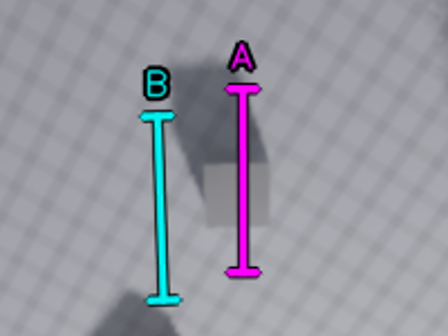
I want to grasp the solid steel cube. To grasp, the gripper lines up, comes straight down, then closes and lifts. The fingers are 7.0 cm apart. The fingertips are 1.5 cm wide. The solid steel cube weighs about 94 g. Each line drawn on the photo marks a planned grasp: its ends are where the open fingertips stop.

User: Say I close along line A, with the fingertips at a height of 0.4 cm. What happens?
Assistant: It's held firmly, and lifts cleanly.
